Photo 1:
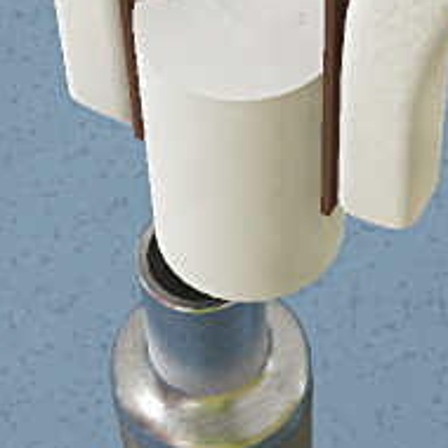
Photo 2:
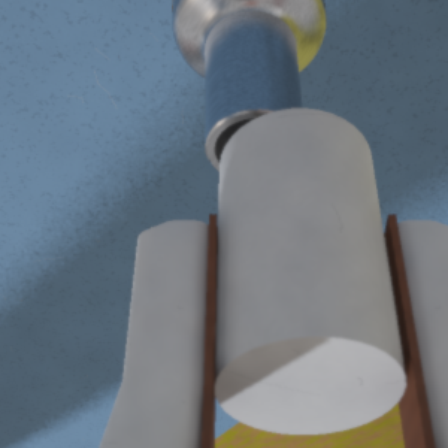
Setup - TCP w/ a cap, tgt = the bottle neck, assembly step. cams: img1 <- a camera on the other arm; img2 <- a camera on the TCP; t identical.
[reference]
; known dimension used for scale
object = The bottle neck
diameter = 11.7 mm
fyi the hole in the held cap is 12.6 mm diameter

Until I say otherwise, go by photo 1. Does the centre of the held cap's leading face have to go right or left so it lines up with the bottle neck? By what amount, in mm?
Left, 4.6 mm
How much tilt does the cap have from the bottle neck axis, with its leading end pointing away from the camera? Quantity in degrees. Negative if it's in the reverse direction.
-4
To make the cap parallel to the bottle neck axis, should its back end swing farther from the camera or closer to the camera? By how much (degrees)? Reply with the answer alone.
Closer, 4 degrees
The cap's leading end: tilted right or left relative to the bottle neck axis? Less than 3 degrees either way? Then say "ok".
ok
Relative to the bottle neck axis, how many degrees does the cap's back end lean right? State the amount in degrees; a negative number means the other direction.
1
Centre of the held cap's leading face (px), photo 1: [249, 224]
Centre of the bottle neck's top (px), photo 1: [199, 254]
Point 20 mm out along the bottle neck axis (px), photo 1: [187, 132]
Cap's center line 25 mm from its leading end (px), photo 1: [243, 40]
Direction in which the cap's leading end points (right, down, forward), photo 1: [0.04, 0.56, 0.82]
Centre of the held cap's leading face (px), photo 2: [295, 167]
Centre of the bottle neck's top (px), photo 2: [255, 149]
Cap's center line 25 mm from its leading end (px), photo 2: [307, 360]
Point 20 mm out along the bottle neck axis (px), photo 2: [263, 293]
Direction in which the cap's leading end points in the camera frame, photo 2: [0.00, -0.80, 0.61]
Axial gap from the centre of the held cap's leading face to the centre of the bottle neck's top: 5.0 mm
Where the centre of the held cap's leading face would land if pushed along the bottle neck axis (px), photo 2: [292, 134]
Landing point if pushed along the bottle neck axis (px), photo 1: [251, 252]
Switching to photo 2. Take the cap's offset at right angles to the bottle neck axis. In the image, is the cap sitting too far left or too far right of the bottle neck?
Right
